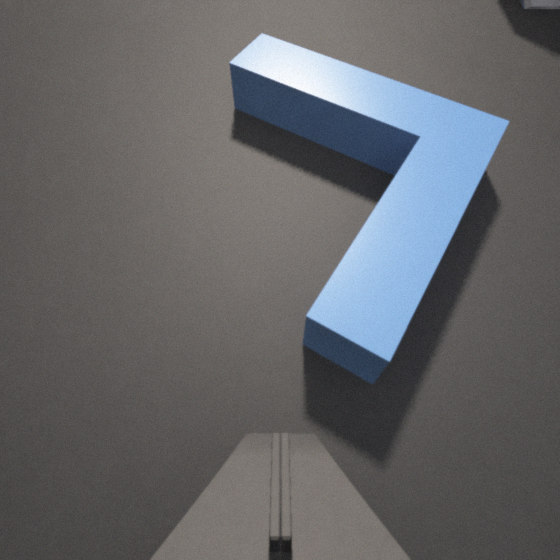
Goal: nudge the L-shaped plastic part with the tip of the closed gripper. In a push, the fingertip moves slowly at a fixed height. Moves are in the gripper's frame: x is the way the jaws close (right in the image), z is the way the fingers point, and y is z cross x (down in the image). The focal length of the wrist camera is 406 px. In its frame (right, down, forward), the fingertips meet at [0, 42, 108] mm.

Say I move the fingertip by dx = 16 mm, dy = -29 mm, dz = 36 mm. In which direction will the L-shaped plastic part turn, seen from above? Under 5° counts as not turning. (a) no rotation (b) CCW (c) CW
a
